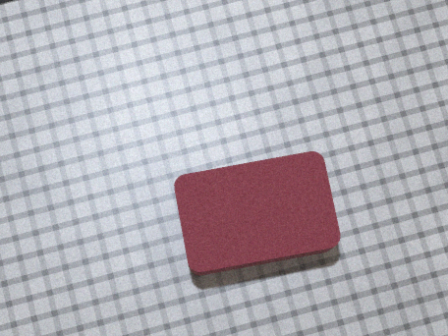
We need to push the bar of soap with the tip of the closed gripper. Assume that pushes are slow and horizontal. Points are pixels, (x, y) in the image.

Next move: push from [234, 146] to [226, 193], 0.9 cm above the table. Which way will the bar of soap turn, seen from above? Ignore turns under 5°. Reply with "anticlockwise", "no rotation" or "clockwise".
anticlockwise

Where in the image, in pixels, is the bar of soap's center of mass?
[255, 214]
